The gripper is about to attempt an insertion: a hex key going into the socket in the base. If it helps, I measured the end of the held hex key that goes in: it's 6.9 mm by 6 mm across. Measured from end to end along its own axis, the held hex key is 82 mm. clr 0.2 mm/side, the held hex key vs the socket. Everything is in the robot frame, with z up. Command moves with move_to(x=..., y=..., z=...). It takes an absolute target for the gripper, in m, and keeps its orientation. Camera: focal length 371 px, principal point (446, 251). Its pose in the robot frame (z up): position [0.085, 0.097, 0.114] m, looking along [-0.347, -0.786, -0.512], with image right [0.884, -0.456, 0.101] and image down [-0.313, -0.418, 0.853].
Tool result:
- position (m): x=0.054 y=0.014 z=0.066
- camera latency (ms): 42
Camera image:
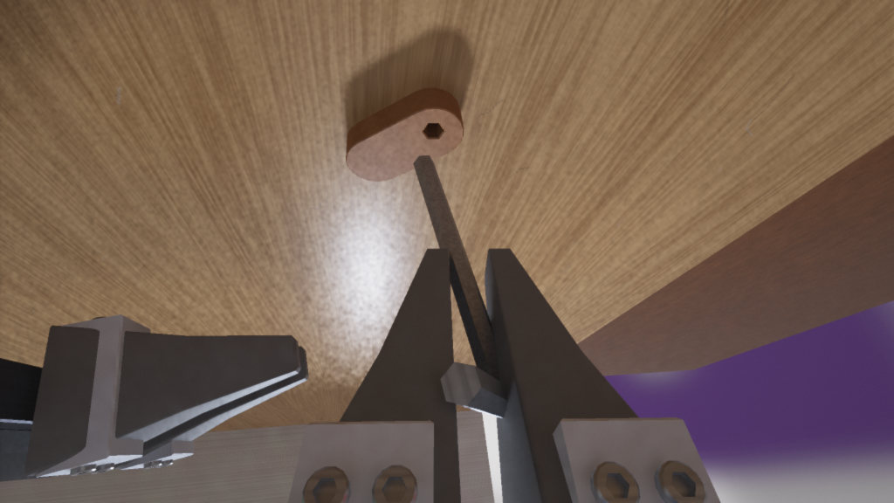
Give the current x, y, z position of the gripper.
x=0.054 y=0.014 z=0.066
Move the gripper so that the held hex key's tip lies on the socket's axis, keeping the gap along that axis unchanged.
move_to(x=0.058, y=0.012, z=0.066)
